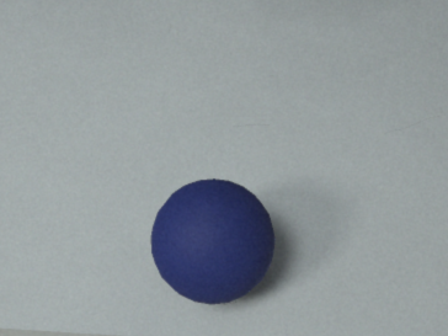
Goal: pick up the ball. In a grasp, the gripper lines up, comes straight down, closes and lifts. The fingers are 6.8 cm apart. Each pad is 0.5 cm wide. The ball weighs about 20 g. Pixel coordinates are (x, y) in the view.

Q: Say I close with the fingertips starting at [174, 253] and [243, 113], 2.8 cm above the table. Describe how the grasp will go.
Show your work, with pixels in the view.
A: Way in: a finger hits the ball at [178, 250].
Answer: A finger hits the ball on the way in.
